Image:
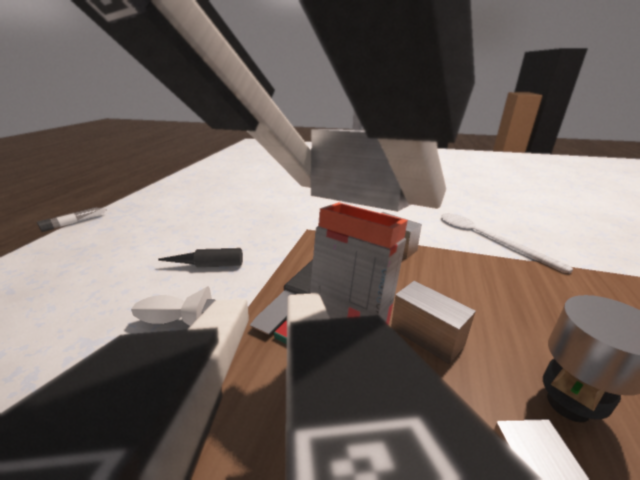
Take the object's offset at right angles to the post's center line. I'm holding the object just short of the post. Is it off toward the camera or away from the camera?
It's off toward the camera.
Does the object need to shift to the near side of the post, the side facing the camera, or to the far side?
far
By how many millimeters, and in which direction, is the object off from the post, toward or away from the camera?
7 mm toward the camera
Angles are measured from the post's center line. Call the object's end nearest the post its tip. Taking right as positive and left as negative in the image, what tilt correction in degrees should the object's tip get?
-4°
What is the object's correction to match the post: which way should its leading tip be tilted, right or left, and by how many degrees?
Left, 4 degrees
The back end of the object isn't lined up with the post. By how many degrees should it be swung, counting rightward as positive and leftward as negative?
+4°
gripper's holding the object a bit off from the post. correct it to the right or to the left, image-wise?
to the right
